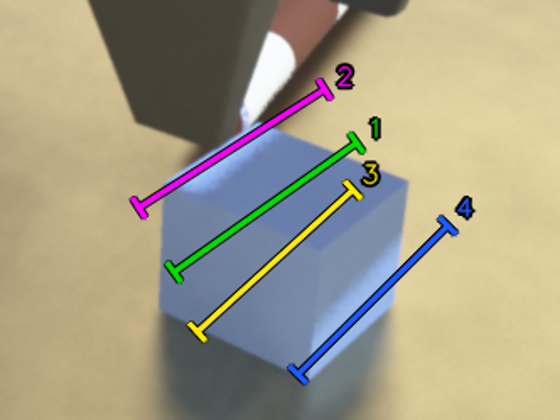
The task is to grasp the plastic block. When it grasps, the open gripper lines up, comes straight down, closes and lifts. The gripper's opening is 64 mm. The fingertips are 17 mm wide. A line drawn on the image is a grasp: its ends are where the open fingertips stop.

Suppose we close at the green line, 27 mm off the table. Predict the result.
It's held firmly, and lifts cleanly.
